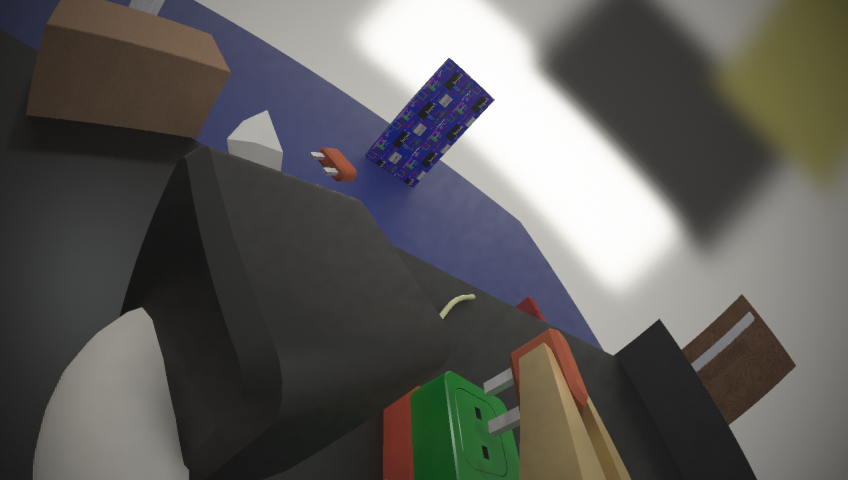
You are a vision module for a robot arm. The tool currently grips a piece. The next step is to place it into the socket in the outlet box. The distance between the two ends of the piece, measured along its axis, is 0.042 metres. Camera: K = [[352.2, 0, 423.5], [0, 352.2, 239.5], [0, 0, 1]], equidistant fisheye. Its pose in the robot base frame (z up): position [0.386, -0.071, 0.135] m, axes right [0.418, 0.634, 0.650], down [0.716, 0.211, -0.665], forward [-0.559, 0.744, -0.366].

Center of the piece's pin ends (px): (488, 409)
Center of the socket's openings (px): (481, 432)
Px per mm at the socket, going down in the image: 2.0
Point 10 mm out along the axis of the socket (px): (499, 424)
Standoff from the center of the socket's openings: 14.7 mm
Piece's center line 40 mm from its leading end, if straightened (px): (568, 363)
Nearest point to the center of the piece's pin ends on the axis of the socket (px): (507, 419)
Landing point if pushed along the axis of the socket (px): (461, 422)
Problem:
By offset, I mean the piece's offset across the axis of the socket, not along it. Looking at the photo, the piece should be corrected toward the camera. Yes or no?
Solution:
No
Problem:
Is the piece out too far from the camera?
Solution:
No
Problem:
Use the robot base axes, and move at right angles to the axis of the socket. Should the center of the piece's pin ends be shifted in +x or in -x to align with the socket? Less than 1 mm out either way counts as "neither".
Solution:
+x
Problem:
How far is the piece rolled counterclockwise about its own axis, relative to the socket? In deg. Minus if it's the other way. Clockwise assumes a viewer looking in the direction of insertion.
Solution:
-9
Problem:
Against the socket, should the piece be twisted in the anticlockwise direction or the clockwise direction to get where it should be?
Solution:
anticlockwise
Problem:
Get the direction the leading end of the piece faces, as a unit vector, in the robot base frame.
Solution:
[-0.06, -0.11, -0.99]
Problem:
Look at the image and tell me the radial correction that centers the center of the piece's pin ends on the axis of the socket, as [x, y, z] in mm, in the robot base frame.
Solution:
[7.9, 13.4, -1.7]
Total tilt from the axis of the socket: 1 degree
